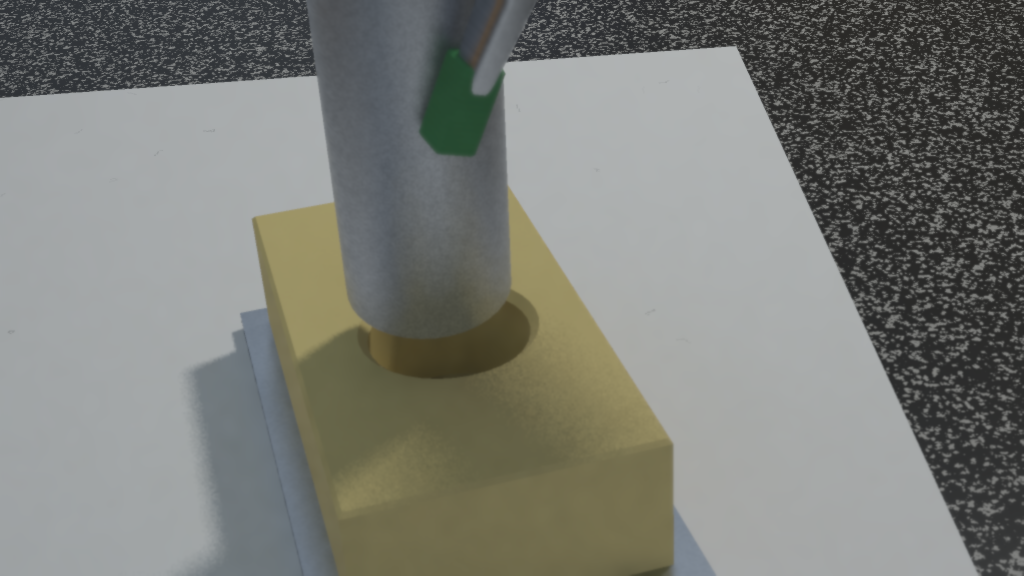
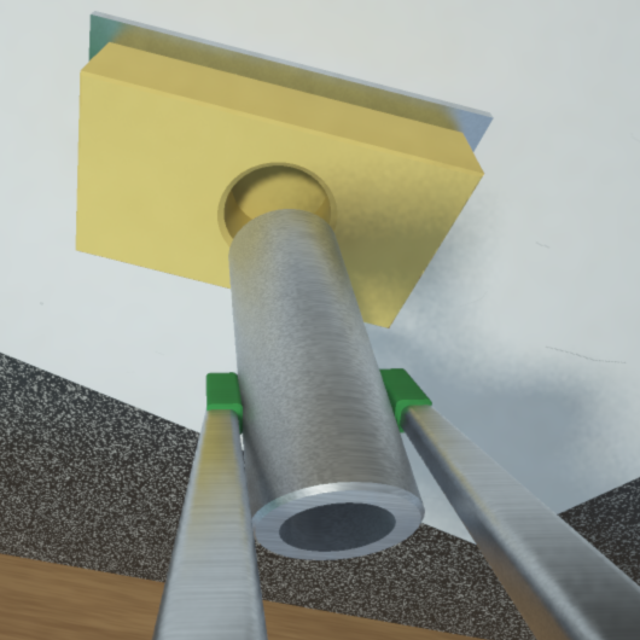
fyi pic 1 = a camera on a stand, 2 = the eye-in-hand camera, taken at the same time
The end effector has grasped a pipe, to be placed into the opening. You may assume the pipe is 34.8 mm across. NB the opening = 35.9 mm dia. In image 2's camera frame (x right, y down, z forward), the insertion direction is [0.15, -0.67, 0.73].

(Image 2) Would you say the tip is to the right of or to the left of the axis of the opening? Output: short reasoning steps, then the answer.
Tip at (282, 255), opening at (276, 218)
Gap along the axis ≈ 14.4 mm
Pushed straight in, it lands at (284, 231)
Its miss has a component of 9.0 px right
Scale that way ≈ 2.98 px/mm
Offset = 9.0 / 2.98 = 3.0 mm
Answer: right
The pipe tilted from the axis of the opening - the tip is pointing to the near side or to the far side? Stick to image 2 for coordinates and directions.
near side
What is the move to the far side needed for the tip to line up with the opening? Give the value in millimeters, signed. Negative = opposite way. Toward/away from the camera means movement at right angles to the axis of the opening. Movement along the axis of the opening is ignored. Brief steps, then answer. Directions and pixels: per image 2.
Image 2: tip at (282, 255), opening at (276, 218)
Image 1: tip at (429, 282), opening at (448, 326)
Let g be the gap along the axis, d the offset away from image 2's camera, and s the offset to the right in image 2
s ≈ 3.0 mm
In image 2 it looks 11.4 mm out along the axis: 0.51 g + 0.86 d - 0.01 s = 11.4
In image 1 it looks 9.7 mm out along the axis: 0.84 g - 0.22 d - 0.49 s = 9.7
Solving: g = 14.5 mm, d = 4.7 mm
Answer: -4.7
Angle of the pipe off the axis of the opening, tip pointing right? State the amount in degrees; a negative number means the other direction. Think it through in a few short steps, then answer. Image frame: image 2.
Tip at (282, 255)
50 mm back along its center line: (306, 377)
If it were straight, that would be at (274, 368)
The difference has a component of 32.7 px right
At about 4.02 px/mm, that's 32.7 / 4.02 = 8.1 mm
Its tail end leans asin(8.1 / 50) = 9° that way, so its tip points left
Answer: -9
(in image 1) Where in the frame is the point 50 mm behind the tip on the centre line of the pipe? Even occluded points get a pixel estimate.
(411, 81)
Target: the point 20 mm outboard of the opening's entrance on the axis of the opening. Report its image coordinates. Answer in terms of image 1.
(440, 247)
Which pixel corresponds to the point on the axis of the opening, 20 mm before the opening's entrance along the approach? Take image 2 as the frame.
(273, 252)
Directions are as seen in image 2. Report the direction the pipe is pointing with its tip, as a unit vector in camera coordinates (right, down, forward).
[-0.01, -0.72, 0.70]
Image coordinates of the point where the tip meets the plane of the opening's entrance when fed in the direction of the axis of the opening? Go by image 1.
(434, 339)
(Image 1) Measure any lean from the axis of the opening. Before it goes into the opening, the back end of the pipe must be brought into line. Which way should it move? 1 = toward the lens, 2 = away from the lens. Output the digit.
2
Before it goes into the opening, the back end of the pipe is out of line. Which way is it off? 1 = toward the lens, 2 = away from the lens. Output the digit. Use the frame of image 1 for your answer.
1
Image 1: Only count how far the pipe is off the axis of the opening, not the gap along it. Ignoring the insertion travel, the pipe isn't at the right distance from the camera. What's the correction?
Move it farther from the camera.
